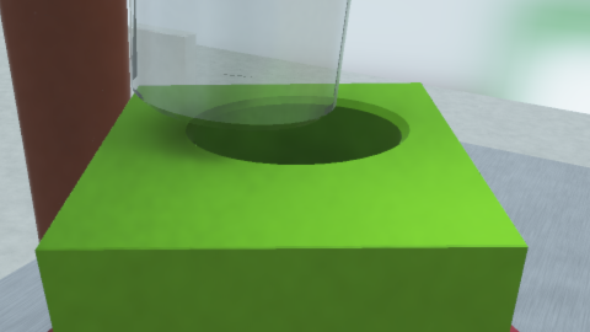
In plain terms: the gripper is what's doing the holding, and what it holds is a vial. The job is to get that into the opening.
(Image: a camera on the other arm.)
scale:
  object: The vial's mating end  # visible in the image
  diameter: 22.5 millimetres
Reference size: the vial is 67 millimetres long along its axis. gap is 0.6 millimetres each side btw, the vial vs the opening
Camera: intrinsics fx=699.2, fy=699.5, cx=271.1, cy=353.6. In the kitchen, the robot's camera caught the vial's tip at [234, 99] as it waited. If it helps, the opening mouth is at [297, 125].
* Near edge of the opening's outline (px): [302, 162]
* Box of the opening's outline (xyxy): [192, 97, 402, 161]
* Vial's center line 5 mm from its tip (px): [237, 52]
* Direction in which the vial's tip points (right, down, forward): [-0.09, 0.81, 0.59]
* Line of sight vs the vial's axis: 74 degrees
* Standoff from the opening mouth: 3.0 mm
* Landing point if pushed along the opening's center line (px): [235, 127]
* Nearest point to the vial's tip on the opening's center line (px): [297, 98]
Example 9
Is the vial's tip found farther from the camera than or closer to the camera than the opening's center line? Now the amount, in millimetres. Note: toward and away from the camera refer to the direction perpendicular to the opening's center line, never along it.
Closer, 0.2 mm
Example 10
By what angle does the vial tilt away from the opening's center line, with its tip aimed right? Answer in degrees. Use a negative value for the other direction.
-6
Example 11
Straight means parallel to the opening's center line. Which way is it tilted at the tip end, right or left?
left
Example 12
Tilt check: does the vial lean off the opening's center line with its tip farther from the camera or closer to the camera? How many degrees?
Farther, 1 degree
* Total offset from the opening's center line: 7.0 mm
